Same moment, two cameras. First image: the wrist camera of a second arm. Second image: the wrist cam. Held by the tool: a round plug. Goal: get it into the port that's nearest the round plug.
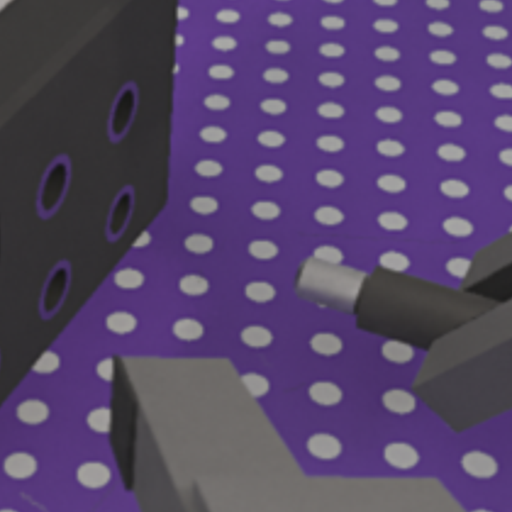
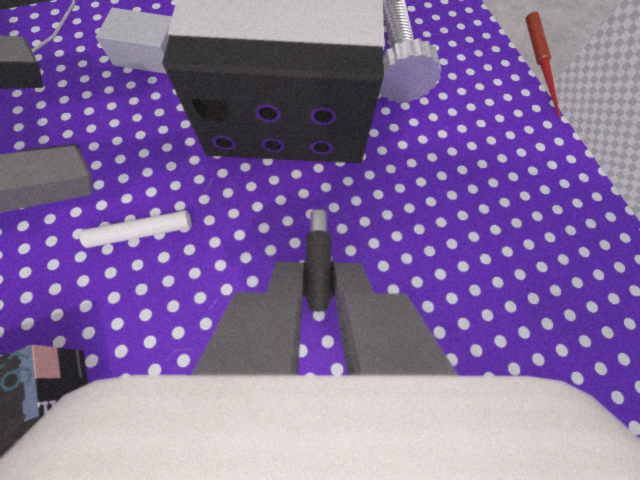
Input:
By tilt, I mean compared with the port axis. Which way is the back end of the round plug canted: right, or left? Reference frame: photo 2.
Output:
It's canted right.

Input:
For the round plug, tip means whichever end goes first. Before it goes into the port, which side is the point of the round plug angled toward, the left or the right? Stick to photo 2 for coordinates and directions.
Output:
It's angled toward the left.
